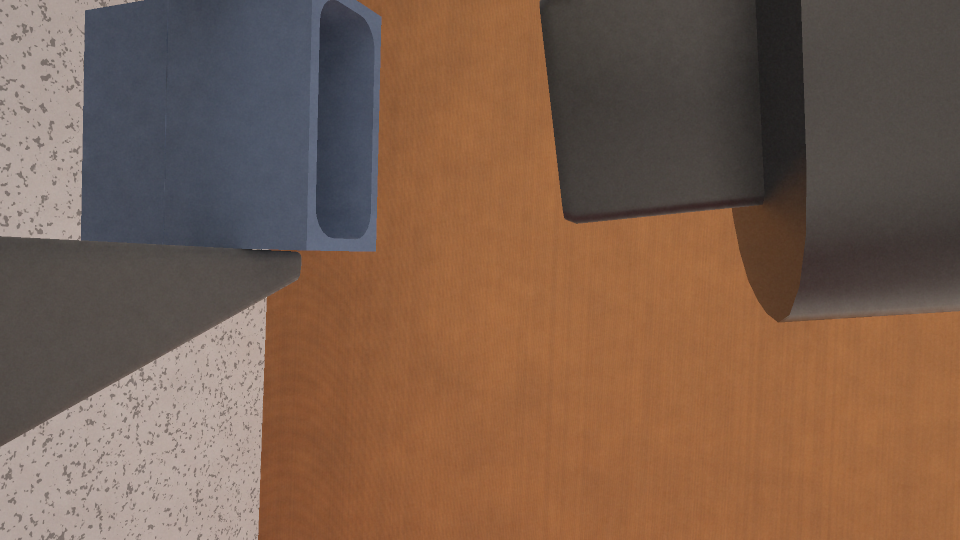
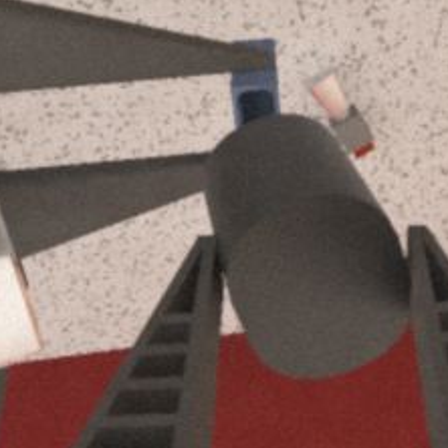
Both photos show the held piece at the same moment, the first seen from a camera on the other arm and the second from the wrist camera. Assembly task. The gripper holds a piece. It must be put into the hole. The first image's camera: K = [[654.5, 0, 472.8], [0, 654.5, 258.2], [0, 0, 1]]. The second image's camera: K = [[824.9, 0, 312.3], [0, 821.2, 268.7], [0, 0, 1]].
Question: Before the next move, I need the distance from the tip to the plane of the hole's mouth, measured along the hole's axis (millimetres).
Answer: 24.3 mm

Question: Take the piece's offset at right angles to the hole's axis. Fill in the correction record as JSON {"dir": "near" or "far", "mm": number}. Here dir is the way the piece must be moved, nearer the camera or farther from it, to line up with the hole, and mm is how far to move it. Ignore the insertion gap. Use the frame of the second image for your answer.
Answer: {"dir": "far", "mm": 0.6}

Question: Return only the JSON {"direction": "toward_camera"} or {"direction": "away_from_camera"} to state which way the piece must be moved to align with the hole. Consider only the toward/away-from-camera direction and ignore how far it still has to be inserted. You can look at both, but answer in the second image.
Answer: {"direction": "away_from_camera"}

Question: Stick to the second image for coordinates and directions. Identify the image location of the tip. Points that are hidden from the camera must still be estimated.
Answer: (269, 168)

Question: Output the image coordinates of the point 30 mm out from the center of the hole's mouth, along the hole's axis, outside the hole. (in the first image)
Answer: (601, 108)

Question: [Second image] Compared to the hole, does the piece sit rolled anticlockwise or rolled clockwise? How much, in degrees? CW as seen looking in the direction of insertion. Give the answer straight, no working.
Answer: Anticlockwise, 14 deg

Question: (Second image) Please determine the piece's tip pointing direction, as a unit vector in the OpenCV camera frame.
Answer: [-0.22, -0.50, 0.84]

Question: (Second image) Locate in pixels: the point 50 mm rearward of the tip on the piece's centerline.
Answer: (306, 252)

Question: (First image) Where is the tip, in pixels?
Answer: (554, 113)

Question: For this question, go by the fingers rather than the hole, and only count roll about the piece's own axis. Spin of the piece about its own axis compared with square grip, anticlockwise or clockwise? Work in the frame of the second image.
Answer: Anticlockwise

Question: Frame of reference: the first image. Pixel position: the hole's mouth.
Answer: (347, 123)

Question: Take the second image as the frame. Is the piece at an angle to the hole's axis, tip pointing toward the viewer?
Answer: No

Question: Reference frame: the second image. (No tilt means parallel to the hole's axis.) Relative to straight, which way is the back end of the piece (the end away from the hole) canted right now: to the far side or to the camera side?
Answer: Camera side

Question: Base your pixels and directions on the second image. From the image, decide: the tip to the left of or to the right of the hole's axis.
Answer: Right

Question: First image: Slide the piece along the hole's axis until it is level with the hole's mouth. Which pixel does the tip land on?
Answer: (361, 124)

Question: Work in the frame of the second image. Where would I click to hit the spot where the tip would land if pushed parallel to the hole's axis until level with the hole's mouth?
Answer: (268, 127)

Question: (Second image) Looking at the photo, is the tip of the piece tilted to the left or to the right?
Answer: To the left.

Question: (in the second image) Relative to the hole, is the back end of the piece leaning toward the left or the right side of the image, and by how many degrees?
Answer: Toward the right side, 9 degrees

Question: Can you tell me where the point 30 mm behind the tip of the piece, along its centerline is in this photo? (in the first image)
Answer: (863, 69)

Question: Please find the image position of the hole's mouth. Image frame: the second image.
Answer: (258, 129)

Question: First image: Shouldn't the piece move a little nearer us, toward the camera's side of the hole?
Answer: Yes

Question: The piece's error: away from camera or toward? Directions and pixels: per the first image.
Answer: Away from the camera.

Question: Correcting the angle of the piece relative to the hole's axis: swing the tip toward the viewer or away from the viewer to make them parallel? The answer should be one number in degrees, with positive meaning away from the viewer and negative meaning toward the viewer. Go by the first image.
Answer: 10

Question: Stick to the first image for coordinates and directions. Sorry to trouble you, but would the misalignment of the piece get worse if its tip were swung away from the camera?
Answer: No
